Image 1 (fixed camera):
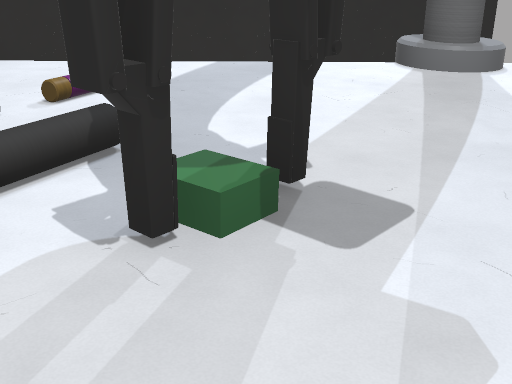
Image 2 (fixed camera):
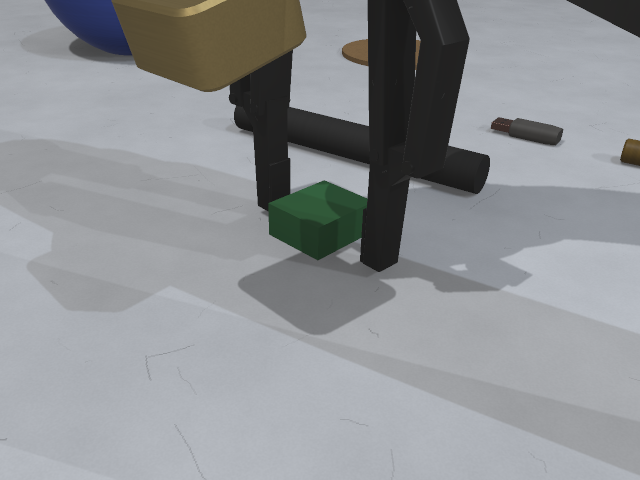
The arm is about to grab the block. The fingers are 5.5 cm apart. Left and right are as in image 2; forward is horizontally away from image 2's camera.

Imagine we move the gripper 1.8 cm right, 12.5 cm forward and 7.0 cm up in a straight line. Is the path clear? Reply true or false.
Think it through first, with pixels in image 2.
Path of the gripper's tip: (322, 231) to (358, 9)
Height above the table: 0.4 cm to 7.4 cm
Nothing is in the way.
Answer: true
